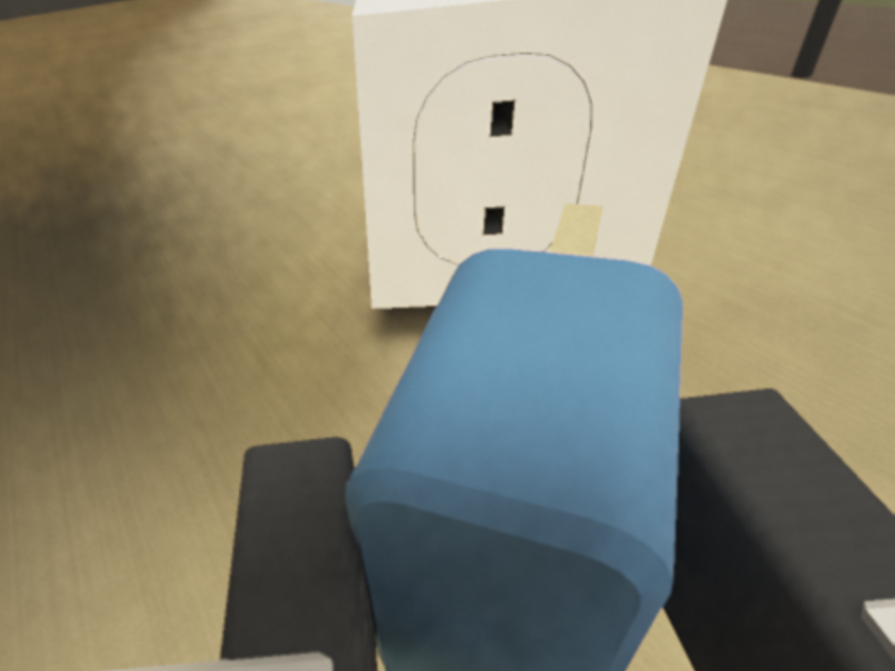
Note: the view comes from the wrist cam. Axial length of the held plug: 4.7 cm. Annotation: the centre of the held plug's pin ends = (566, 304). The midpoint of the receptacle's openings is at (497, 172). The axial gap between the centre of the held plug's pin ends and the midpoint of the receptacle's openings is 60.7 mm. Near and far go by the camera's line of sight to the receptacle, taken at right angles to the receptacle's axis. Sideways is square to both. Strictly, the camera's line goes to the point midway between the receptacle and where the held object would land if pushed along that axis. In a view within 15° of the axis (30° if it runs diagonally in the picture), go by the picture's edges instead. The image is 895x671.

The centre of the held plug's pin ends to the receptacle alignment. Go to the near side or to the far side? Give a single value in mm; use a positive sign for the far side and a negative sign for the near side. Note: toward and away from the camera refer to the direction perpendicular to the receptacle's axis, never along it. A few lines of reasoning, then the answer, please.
Tip at (566, 304), receptacle at (497, 172)
Gap along the axis ≈ 60.7 mm
Pushed straight in, it lands at (496, 148)
Its miss has a component of 22.6 px to the near side
Scale that way ≈ 4.48 px/mm
Offset = 22.6 / 4.48 = 5.0 mm
So: 5.0
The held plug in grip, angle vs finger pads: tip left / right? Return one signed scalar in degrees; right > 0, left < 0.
26
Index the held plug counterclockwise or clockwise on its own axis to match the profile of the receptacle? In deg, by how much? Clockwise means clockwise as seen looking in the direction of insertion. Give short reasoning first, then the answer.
Across its tip, its midline runs from (550, 302) to (583, 306)
Matched to the receptacle, that would run from (550, 302) to (583, 307)
So it's rolled about 1° counterclockwise
So: Clockwise, 1°
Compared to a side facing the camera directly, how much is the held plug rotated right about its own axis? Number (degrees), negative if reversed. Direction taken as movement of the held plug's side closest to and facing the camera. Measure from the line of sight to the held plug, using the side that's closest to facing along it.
-4
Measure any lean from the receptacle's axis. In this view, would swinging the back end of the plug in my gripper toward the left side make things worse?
Yes
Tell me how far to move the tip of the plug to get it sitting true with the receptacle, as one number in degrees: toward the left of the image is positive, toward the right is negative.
20°
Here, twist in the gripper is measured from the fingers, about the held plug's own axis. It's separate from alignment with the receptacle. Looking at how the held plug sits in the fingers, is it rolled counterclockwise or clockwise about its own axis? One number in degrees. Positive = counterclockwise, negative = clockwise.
1
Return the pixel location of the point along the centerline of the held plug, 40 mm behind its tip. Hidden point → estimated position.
(497, 574)
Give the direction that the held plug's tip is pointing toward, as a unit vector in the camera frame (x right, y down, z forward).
[0.40, -0.67, 0.63]
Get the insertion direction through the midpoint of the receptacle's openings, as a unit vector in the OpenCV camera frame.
[0.06, -0.65, 0.76]
